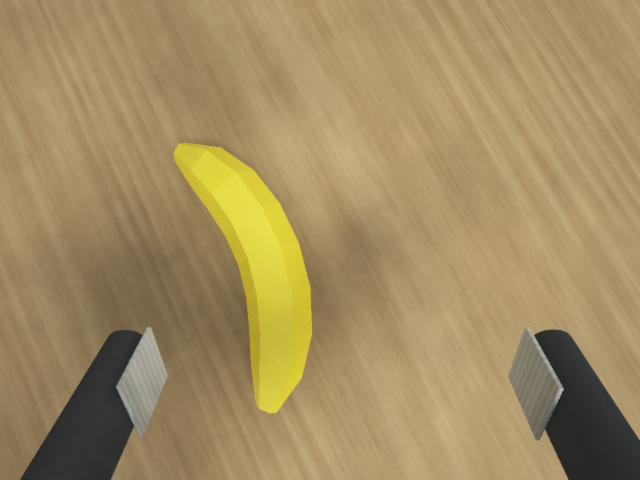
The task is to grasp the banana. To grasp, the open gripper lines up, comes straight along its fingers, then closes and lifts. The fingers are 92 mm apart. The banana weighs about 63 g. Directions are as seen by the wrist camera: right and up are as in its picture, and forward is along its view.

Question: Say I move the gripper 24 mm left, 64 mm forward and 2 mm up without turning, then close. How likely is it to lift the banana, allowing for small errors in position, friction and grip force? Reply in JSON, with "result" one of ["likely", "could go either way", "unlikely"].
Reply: {"result": "unlikely"}

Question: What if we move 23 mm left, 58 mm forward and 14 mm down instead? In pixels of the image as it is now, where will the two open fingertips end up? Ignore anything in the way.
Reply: [159, 346] and [387, 346]

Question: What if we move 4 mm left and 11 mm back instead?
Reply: [124, 365] and [521, 365]

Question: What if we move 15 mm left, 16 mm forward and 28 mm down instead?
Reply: [131, 430] and [438, 432]
